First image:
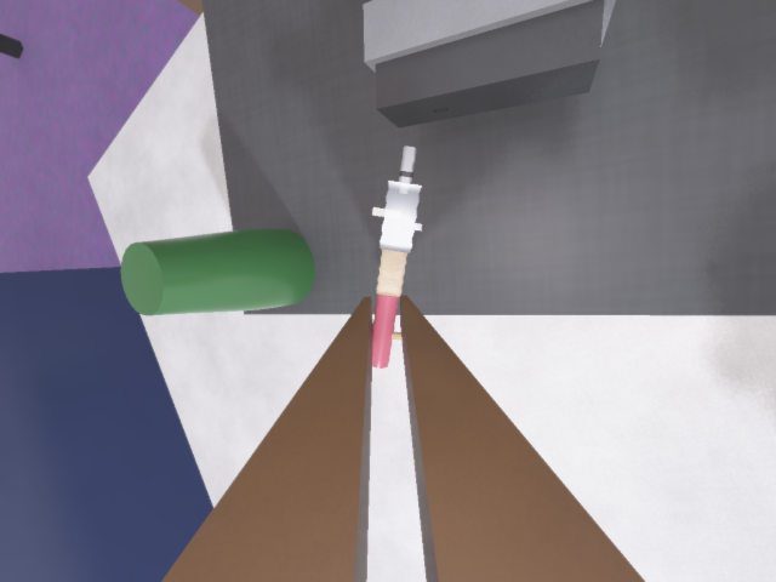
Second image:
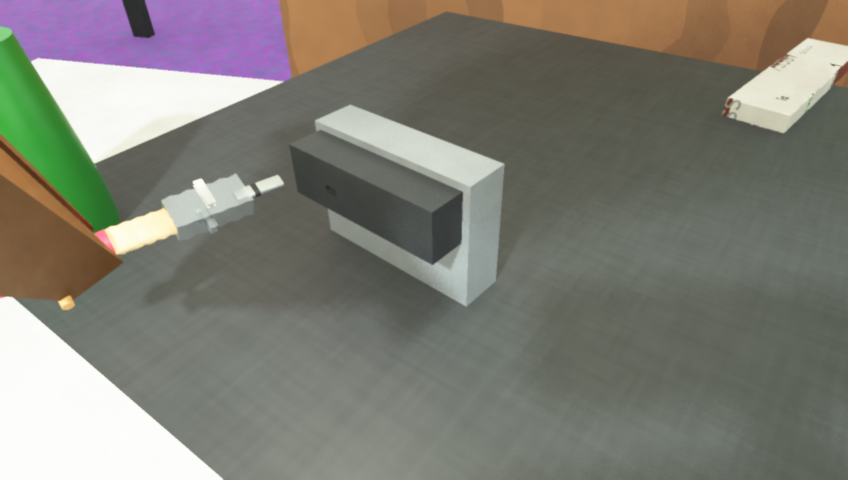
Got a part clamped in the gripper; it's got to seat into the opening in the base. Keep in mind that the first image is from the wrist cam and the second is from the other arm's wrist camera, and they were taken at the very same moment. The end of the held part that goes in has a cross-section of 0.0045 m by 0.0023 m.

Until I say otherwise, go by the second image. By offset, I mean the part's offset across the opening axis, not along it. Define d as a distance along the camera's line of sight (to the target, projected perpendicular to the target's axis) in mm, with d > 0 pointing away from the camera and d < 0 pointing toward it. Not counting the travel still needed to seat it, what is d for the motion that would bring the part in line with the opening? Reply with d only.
-3.1
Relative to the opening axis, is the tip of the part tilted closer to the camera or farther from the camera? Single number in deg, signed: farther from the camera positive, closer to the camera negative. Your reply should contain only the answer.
-6.5
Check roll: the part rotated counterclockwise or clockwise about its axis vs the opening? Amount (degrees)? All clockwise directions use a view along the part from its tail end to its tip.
Hard to tell from this view: probably between 46.0° clockwise and 17.0° clockwise. I'd look again from closer, or from another side.
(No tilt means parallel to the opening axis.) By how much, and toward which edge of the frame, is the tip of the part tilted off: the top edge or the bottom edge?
6.5° toward the bottom edge
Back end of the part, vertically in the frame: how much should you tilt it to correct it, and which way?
6.5°, down
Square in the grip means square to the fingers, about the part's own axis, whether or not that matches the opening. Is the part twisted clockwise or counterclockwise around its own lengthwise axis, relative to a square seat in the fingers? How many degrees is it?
Can't tell exactly from this view: somewhere between 7.0° clockwise and 22.0° counterclockwise. A closer look or another angle would help.
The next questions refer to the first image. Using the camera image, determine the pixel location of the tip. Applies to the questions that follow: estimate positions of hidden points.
(410, 147)
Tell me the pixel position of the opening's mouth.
(440, 110)
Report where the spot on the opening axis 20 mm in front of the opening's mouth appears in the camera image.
(440, 172)
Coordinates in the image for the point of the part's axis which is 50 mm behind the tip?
(388, 293)
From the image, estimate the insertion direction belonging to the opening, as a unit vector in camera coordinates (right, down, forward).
[-0.01, -0.99, -0.14]
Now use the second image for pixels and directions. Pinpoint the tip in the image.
(280, 180)
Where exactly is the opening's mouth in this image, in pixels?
(331, 190)
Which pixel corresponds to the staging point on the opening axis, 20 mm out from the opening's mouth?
(281, 218)
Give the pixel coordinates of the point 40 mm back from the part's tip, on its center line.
(149, 228)
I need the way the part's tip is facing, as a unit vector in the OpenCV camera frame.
[0.77, -0.38, 0.51]
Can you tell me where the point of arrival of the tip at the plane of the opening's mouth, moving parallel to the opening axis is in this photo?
(311, 165)
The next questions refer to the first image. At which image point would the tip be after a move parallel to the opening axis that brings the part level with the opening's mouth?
(410, 107)
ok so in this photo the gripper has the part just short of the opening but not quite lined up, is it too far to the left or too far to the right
too far to the left
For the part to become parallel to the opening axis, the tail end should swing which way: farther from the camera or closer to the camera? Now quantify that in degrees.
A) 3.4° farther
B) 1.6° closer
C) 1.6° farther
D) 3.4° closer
B
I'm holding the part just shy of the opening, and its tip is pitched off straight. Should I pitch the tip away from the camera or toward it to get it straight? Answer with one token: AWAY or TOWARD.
AWAY
